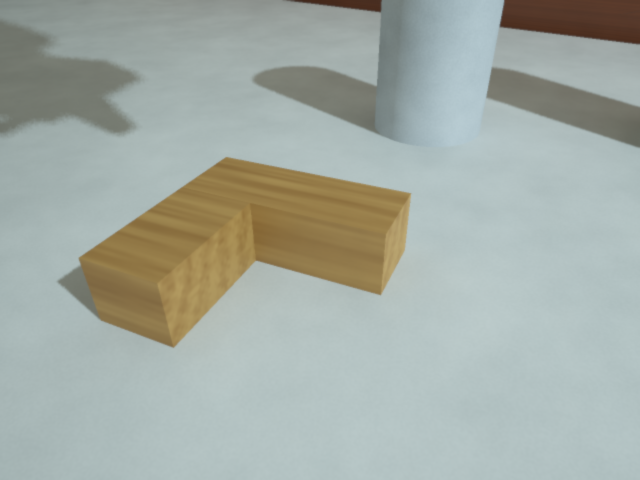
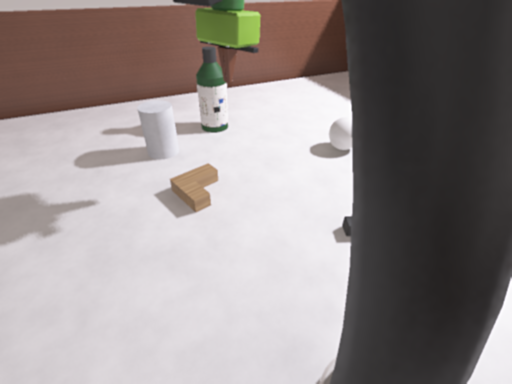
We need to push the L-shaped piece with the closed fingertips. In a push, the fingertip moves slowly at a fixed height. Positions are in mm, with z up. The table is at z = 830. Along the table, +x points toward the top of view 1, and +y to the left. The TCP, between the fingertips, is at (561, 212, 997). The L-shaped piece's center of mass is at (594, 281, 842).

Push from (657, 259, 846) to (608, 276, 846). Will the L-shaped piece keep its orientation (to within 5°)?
Yes.
